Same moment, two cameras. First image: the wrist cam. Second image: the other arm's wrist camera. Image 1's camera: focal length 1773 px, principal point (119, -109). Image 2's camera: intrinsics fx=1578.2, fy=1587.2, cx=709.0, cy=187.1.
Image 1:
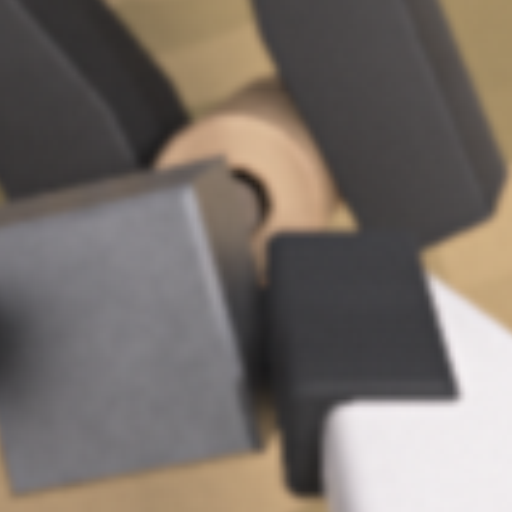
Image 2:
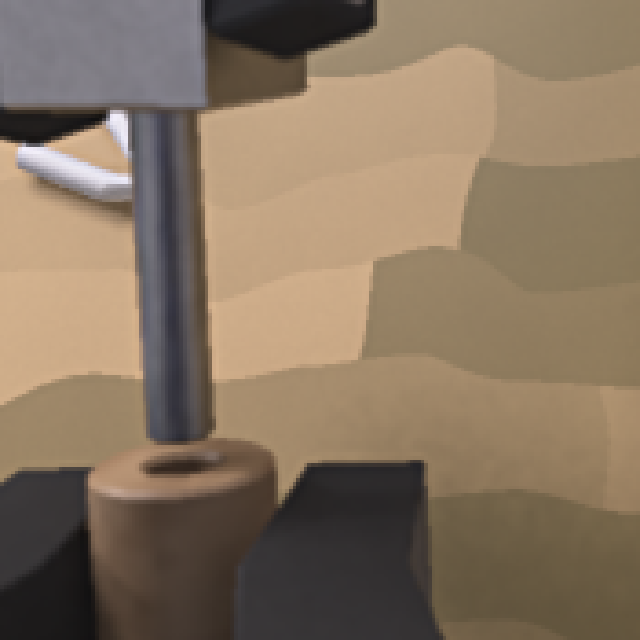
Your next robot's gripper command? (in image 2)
It's lined up and straight, so push it straight in.
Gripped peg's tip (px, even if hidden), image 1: (228, 208)
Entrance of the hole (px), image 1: (233, 204)
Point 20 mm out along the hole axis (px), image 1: (169, 271)
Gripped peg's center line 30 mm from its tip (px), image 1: (118, 325)
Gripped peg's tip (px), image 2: (180, 437)
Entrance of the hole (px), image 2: (183, 463)
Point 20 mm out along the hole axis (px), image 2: (167, 193)
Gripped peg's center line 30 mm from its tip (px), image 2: (158, 24)
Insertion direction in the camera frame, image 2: [0.01, 0.99, 0.14]
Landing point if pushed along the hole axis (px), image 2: (182, 463)
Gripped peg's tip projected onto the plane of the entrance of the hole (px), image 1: (233, 202)

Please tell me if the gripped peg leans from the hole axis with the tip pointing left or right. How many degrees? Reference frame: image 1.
0 degrees
